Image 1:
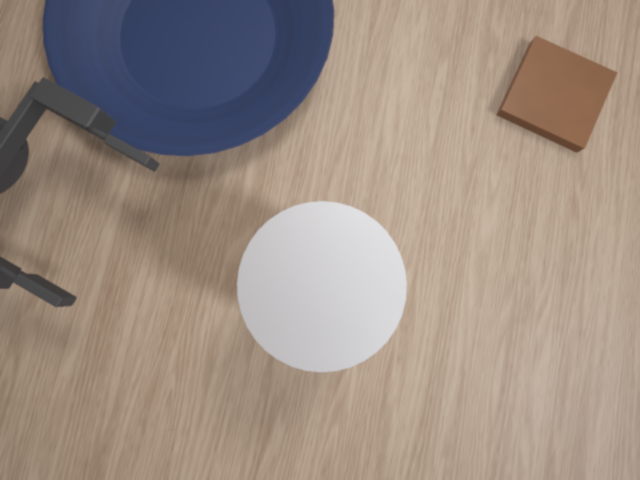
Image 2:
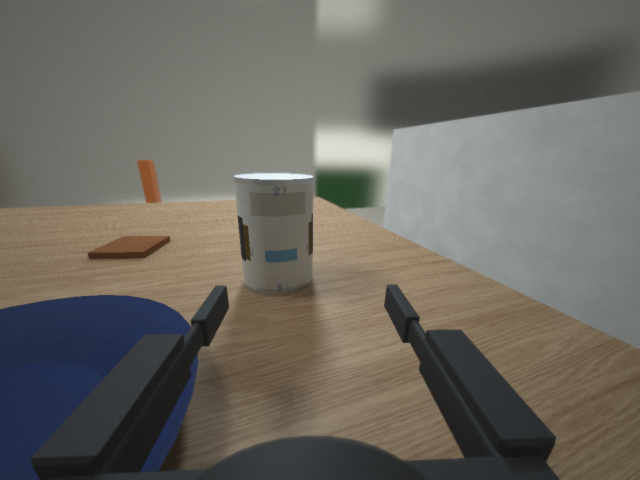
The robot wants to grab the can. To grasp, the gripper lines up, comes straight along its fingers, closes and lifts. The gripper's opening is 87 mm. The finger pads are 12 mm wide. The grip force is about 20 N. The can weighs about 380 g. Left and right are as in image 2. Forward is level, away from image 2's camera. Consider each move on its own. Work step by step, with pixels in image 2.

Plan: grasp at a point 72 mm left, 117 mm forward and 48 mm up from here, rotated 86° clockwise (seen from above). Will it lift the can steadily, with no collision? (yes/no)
Open fingertips: (246, 178) and (226, 188)
Their height above the table: 103 mm
Way in: clear.
The fingers overlap it by 2 mm from their tips.
They meet a corner or a slope.
That's too steep for friction to hold.
Answer: no

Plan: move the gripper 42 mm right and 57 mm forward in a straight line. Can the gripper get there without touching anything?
Path of the gripper's tip: (307, 296) to (365, 257)
Height above the table: 55 mm to 55 mm
Nothing is in the way.
Answer: Yes
